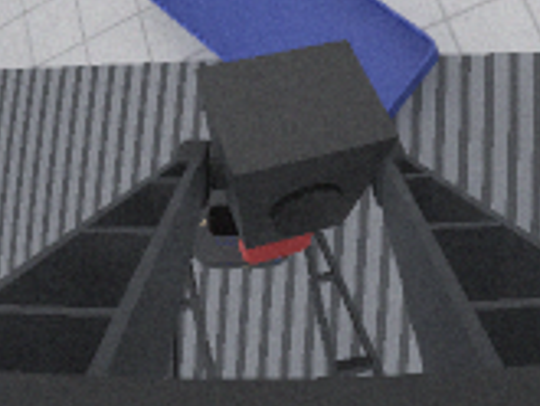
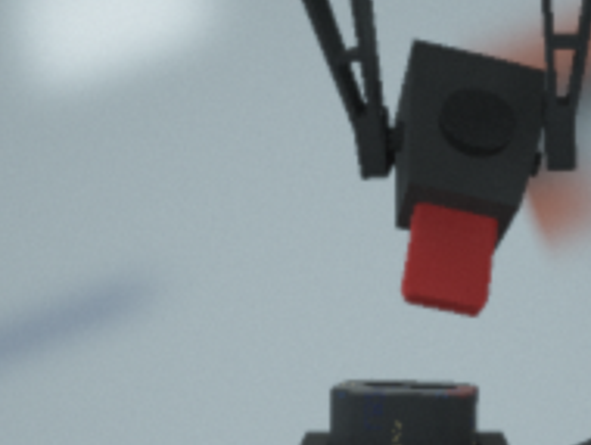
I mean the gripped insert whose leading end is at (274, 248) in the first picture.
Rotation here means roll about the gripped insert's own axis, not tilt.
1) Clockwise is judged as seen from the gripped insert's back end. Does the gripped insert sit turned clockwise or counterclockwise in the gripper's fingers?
Counterclockwise

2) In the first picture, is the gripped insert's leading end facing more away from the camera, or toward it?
Away
